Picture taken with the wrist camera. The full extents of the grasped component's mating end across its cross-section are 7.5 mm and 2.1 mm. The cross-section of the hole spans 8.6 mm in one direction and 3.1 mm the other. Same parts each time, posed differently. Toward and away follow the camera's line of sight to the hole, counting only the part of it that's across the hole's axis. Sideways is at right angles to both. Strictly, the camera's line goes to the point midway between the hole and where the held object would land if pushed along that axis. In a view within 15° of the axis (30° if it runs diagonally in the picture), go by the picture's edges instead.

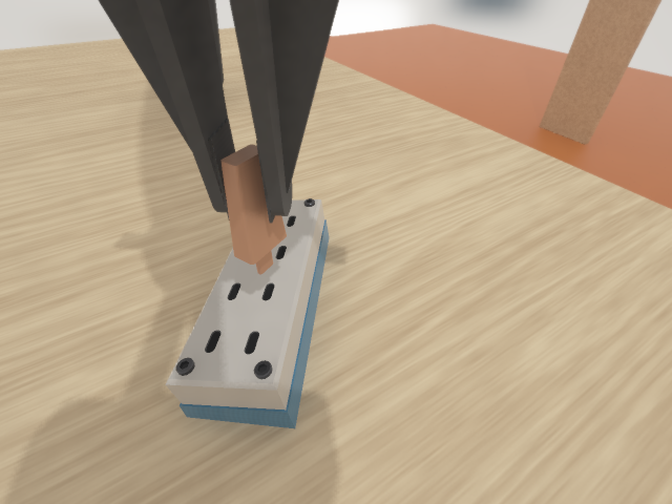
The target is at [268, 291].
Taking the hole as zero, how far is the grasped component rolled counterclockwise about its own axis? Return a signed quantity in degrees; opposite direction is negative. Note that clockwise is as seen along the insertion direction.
-27

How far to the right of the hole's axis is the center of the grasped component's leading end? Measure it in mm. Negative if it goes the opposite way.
1.9

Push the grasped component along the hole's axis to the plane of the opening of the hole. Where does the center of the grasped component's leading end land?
[275, 296]

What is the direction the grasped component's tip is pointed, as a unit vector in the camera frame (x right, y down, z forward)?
[0.00, 0.76, 0.65]

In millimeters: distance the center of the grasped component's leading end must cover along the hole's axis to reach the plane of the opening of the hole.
15.7 mm

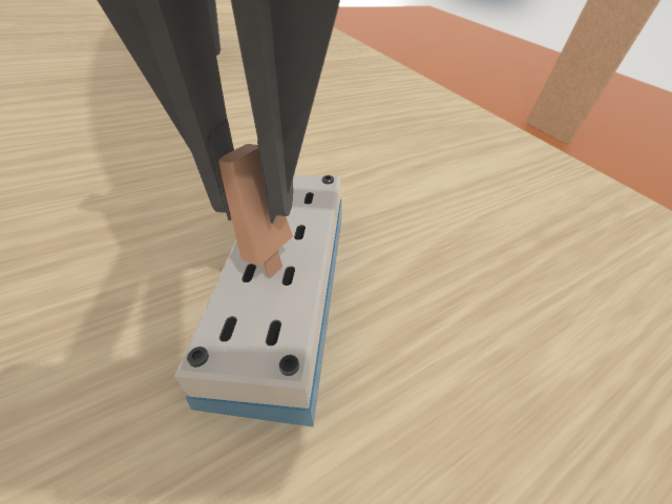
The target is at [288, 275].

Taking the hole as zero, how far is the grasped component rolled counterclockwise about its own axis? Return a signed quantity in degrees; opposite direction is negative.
-26

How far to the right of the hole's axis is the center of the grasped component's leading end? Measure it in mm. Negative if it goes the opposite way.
-4.5

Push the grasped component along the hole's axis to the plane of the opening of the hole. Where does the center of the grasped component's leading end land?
[275, 272]

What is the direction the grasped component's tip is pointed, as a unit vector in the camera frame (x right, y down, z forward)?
[0.11, 0.80, 0.59]

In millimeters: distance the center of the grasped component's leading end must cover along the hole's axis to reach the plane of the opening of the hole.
0.9 mm

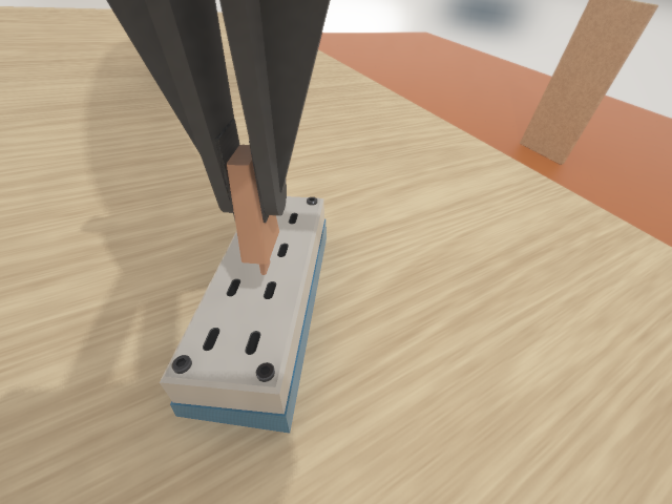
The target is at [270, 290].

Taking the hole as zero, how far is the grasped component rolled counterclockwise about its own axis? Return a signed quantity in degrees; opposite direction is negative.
0

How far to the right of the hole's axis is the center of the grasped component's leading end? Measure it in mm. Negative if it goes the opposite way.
0.0

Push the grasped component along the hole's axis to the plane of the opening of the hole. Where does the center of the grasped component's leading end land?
[270, 290]

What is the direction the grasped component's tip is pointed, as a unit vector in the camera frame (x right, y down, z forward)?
[0.00, 0.76, 0.65]

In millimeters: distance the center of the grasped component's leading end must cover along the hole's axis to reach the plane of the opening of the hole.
12.2 mm

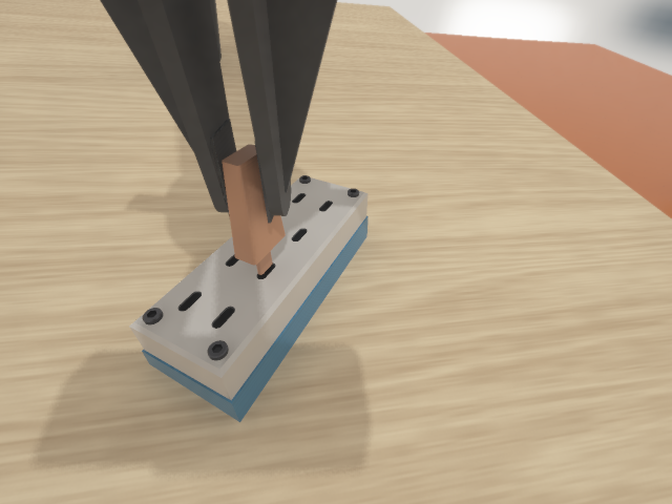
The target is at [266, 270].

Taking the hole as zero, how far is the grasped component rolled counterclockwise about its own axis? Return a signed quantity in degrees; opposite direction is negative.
0

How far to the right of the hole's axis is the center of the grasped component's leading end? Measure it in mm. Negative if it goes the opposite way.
-0.1

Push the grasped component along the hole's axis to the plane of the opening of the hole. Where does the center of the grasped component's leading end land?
[265, 271]

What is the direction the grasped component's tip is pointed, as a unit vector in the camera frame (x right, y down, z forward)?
[0.00, 0.76, 0.65]

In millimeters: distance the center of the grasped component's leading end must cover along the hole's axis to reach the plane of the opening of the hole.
1.5 mm

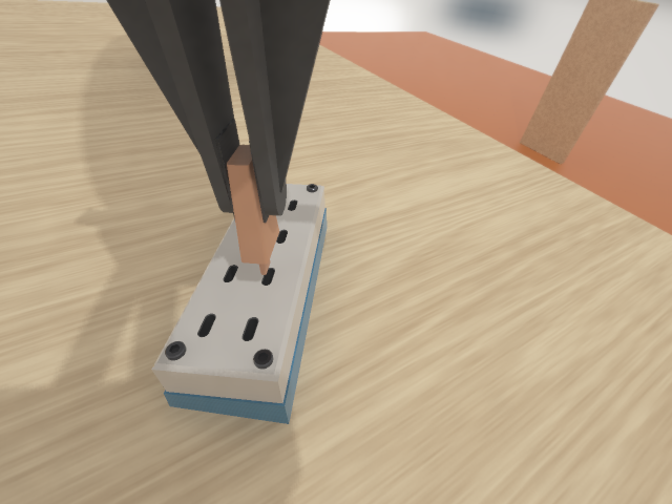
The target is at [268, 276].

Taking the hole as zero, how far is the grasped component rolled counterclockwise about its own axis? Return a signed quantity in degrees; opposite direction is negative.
0

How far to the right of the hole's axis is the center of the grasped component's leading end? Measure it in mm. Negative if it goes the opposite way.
-0.4

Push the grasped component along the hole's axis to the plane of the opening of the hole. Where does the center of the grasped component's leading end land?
[267, 276]

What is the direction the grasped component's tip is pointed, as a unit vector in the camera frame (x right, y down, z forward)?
[0.00, 0.76, 0.65]

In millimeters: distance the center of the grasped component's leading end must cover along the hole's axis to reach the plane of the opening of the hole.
4.3 mm

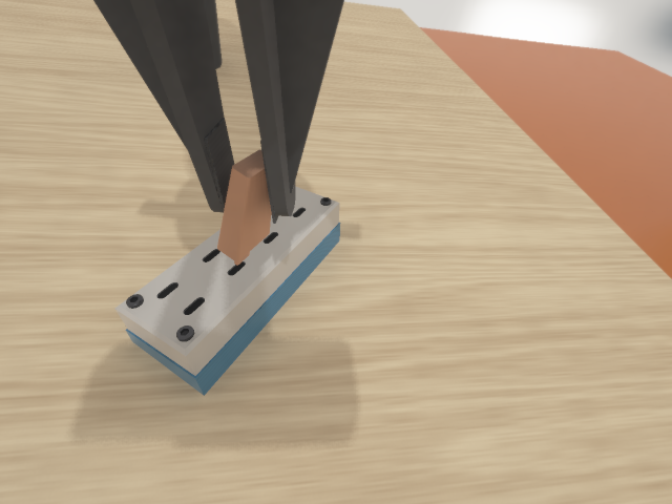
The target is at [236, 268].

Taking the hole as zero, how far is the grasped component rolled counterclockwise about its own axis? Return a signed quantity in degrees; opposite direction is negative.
1

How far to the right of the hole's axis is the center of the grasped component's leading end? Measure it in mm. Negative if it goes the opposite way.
2.8

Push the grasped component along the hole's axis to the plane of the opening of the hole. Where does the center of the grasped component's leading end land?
[247, 286]

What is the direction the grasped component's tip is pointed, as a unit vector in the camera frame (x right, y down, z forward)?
[-0.28, 0.63, 0.72]

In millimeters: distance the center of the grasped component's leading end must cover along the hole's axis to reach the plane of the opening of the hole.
16.1 mm

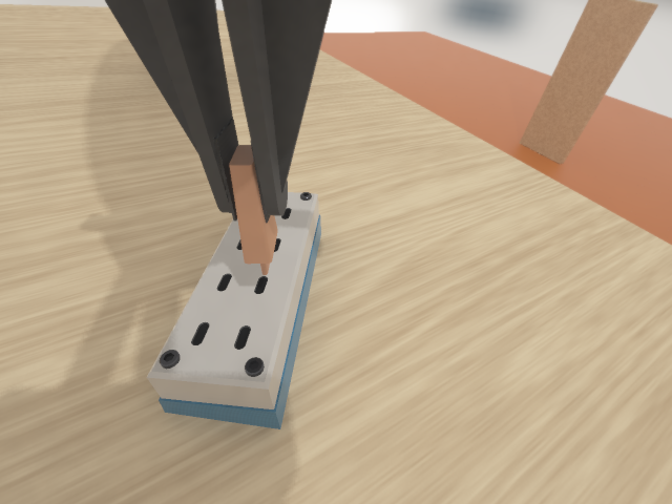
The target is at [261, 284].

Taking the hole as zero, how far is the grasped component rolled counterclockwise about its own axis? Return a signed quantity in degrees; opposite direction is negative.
6

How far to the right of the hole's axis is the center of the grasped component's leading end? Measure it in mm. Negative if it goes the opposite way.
3.0

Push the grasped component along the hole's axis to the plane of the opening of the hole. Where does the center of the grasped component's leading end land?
[269, 285]

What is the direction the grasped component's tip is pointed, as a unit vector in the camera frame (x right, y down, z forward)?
[0.00, 0.76, 0.65]

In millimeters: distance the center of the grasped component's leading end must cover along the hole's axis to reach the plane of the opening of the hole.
9.3 mm

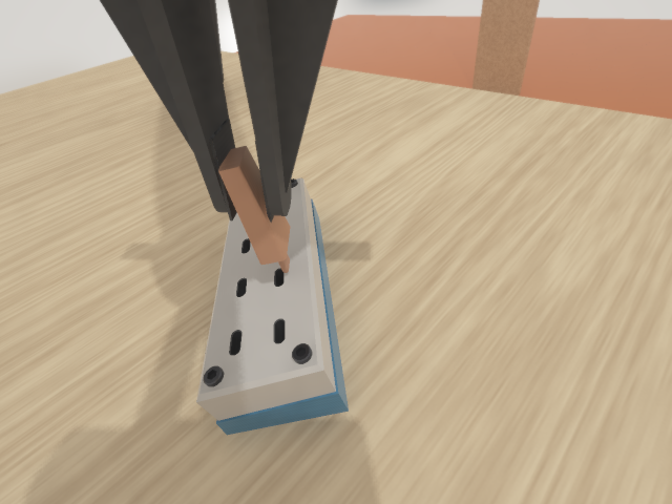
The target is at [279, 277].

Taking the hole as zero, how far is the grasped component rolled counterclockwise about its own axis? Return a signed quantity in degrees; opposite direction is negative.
-6

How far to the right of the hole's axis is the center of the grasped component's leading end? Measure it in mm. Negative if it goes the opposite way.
4.3

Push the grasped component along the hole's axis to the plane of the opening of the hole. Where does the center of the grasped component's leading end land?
[288, 269]

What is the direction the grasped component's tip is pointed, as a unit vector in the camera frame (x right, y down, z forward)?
[0.24, 0.72, 0.65]

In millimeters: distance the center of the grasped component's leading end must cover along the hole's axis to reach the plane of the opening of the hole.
2.2 mm
